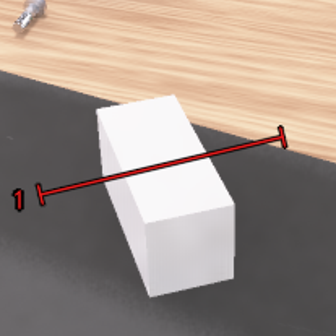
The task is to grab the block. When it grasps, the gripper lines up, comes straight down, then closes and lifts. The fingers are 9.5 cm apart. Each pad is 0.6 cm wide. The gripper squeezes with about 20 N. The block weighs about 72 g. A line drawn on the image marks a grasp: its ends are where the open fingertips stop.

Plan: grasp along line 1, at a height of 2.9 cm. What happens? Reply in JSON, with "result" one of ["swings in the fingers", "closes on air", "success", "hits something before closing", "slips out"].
{"result": "success"}
